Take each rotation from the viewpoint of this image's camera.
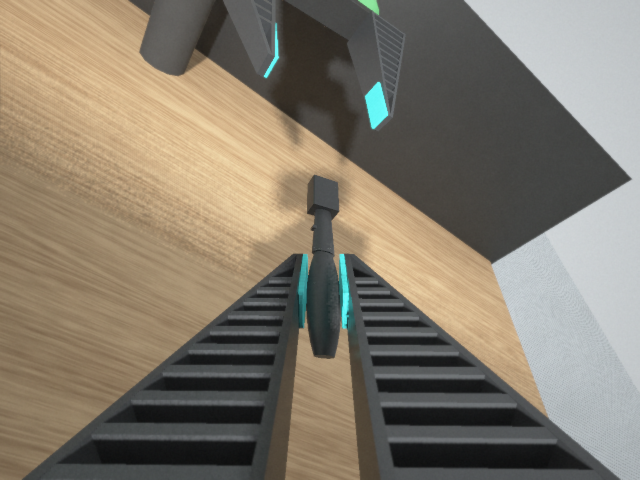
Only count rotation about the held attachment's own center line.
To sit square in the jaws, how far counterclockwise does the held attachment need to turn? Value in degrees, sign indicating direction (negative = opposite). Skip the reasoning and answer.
+26.1
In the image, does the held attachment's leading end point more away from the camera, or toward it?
Away
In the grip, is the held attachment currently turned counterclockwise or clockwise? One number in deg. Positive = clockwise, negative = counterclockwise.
+26.1
